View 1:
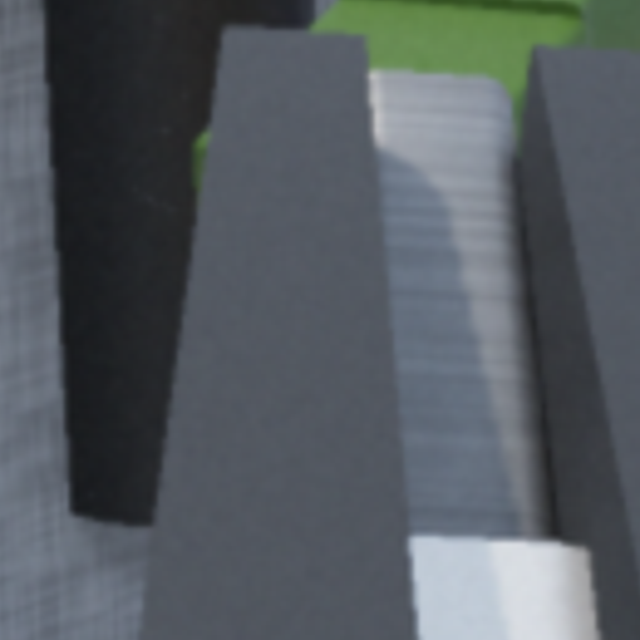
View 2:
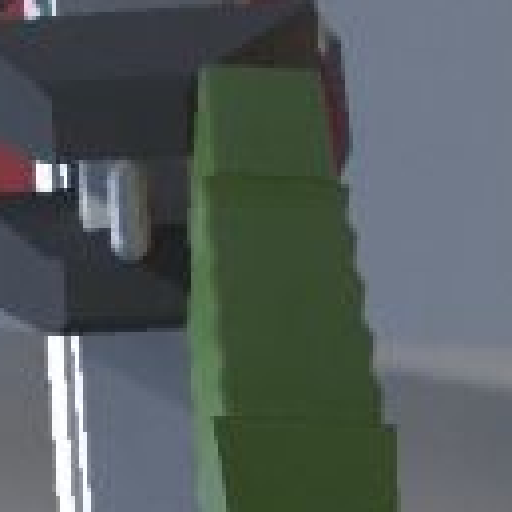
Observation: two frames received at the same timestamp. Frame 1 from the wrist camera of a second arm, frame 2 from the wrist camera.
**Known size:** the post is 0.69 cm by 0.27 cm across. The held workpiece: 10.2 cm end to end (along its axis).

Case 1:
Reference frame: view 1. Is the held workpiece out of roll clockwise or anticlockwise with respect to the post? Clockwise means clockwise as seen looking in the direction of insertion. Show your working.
Across its leading end, its midline runs from (195, 226) to (460, 256)
Matched to the post, that would run from (195, 209) to (459, 273)
So it's rolled about 8° clockwise
Answer: Clockwise
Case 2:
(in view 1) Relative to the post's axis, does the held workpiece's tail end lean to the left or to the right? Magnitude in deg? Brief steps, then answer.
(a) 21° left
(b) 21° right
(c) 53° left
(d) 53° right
Leading end at (326, 241)
20 mm back along its center line: (475, 74)
If it were straight, that would be at (321, 47)
The difference has a component of 152.7 px to the right
At about 20.85 px/mm, that's 152.7 / 20.85 = 7.3 mm
Its tail end leans asin(7.3 / 20) = 21° that way, so its leading end points to the left
Answer: b
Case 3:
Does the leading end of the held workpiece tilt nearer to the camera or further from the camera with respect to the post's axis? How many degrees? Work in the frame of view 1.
Nearer, 4°
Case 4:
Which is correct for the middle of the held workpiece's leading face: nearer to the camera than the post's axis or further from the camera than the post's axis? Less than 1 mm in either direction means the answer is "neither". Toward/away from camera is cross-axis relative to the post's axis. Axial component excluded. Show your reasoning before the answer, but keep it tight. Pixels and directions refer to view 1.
Leading end at (326, 241), post at (429, 96)
Gap along the axis ≈ 3.6 mm
Pushed straight on, it lands at (327, 279)
Its miss has a component of 178.0 px further from the camera
Scale that way ≈ 20.78 px/mm
Offset = 178.0 / 20.78 = 8.6 mm
Answer: Further
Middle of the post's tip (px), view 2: (128, 211)
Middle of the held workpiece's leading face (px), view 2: (253, 151)
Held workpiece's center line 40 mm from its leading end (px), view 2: (285, 424)
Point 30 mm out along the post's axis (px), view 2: (120, 236)
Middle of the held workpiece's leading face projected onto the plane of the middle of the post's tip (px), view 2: (252, 149)
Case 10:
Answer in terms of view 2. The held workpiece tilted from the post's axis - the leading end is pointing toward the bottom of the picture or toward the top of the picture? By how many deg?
Up, 22°
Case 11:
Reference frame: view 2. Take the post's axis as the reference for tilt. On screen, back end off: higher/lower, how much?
Lower, 22°
